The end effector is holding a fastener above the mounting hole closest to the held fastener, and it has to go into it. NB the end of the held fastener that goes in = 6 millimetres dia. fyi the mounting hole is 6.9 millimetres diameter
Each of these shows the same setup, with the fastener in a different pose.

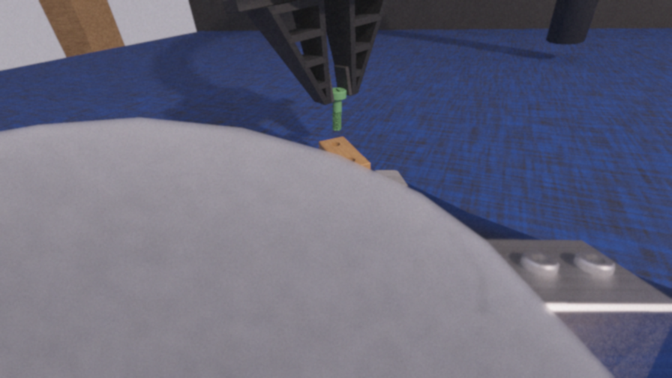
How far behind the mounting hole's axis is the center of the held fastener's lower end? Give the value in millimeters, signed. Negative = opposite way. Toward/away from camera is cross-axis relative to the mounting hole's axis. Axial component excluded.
0.8
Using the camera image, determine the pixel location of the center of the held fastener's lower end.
(336, 129)

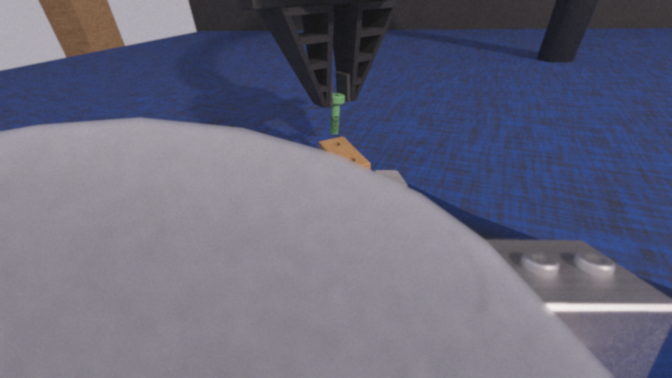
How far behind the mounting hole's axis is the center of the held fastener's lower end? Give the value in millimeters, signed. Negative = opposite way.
5.3
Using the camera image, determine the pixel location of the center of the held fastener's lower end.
(334, 133)

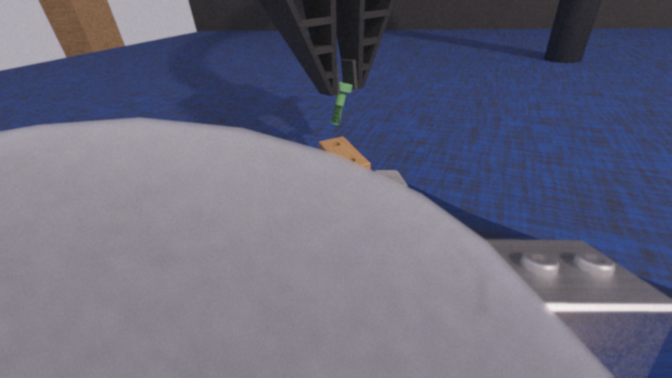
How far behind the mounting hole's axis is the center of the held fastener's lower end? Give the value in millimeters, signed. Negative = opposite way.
-1.4
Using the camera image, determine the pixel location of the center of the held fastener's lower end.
(335, 123)

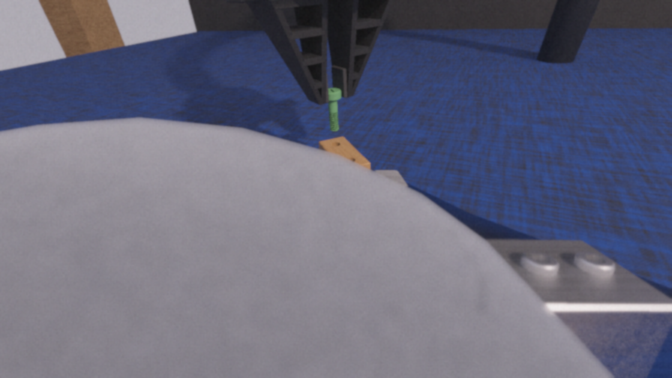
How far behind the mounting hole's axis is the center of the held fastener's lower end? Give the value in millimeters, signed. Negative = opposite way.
0.0
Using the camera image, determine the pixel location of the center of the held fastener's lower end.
(334, 129)

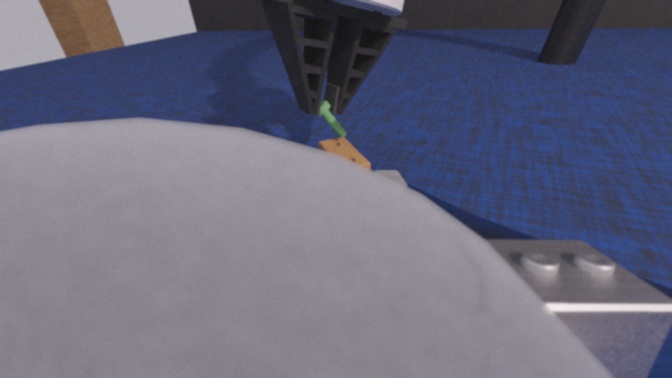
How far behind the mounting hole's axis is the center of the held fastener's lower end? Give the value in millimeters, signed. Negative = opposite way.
2.6
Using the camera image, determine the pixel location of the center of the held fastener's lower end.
(343, 135)

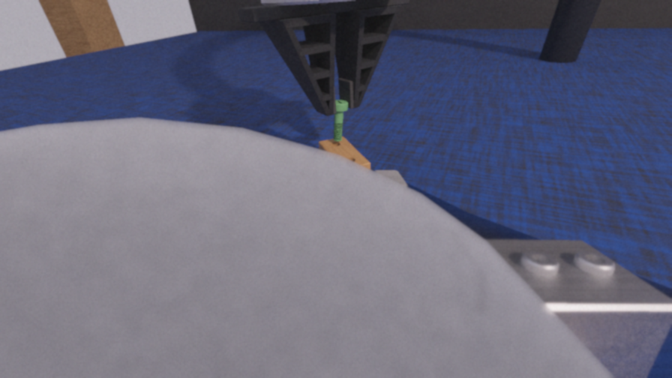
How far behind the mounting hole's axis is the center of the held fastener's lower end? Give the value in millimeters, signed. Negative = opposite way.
1.9
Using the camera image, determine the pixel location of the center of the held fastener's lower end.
(337, 139)

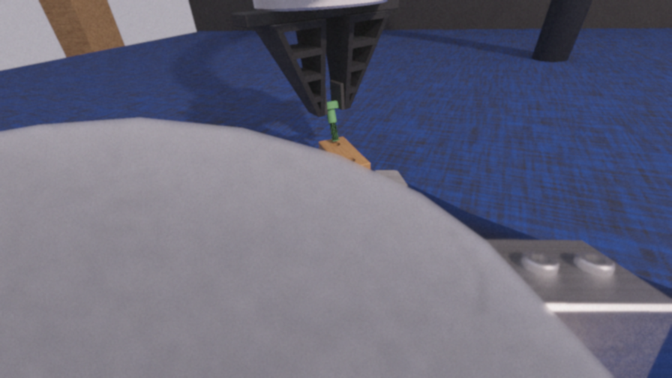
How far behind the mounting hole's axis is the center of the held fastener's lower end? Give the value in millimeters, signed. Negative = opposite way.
1.7
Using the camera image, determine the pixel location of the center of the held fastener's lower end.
(335, 140)

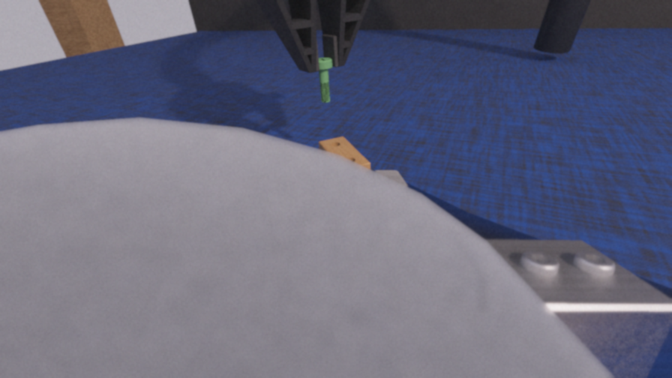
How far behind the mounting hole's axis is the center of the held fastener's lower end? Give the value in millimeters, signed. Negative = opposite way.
6.9
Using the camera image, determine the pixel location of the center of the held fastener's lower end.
(325, 101)
